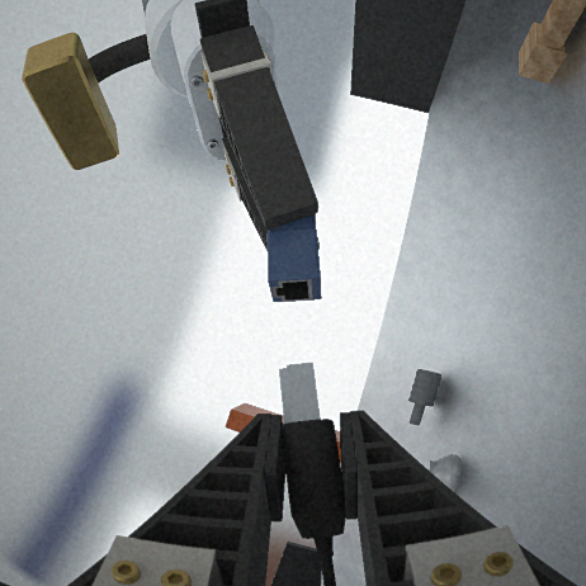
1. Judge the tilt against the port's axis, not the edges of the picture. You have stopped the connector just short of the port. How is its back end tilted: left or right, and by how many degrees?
Right, 3°
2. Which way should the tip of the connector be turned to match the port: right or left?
Right
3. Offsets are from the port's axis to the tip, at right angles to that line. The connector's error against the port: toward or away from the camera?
Toward
